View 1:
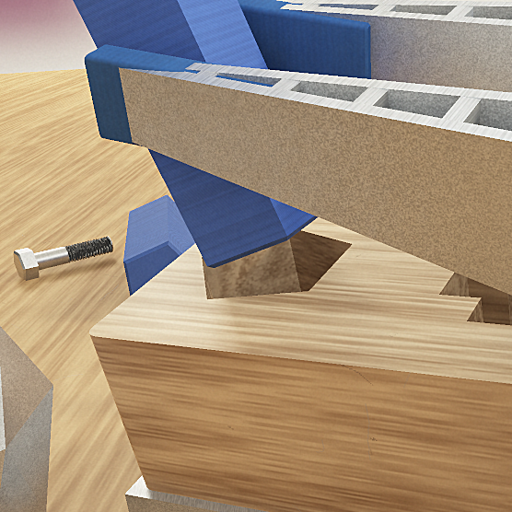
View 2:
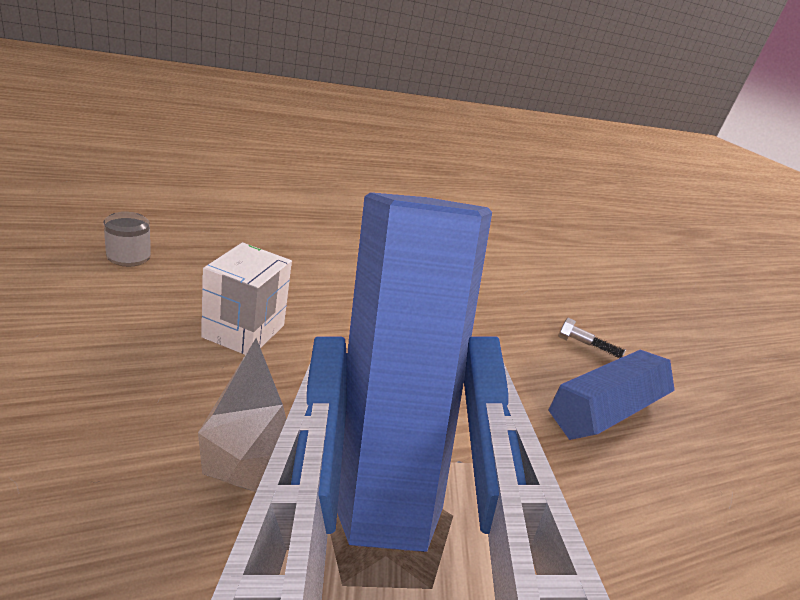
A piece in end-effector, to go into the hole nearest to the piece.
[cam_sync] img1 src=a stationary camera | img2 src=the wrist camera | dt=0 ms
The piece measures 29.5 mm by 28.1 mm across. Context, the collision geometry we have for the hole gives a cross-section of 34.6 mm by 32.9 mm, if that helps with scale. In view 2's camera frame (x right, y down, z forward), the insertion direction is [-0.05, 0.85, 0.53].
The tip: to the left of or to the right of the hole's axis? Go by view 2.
Left
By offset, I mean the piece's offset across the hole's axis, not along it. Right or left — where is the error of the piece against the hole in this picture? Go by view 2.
Left
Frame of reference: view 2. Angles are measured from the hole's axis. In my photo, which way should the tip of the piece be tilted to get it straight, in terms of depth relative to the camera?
Away from the camera
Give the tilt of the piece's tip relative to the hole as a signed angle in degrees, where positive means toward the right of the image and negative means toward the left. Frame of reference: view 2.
-4°
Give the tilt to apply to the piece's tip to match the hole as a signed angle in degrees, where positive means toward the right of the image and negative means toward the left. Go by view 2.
+4°
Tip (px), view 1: x=264, y=238
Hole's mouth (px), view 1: x=271, y=262
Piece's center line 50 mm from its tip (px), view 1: x=155, y=9
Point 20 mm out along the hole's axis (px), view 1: x=251, y=176
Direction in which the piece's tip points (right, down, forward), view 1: [0.37, 0.87, 0.32]
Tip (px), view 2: x=387, y=517
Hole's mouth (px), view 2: x=388, y=532
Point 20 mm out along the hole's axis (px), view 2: x=391, y=480
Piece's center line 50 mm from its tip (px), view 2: x=413, y=331
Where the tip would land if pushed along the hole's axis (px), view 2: x=386, y=532
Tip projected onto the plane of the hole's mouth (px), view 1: x=270, y=263
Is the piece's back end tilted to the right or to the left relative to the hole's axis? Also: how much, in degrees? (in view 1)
Left, 12°
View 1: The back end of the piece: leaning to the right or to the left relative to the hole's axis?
Left
